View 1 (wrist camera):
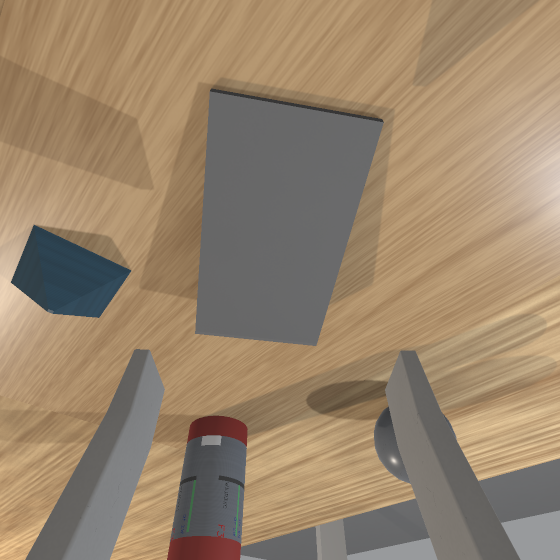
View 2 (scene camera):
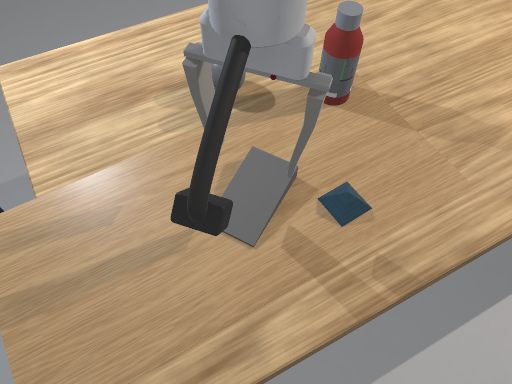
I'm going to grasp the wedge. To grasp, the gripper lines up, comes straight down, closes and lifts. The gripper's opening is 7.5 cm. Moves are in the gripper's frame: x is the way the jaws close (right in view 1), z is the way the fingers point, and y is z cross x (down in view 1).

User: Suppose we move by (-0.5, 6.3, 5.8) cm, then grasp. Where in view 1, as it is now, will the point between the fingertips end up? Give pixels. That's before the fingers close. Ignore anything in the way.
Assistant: (267, 342)

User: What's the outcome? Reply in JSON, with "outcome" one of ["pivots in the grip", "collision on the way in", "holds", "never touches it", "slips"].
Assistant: {"outcome": "never touches it"}
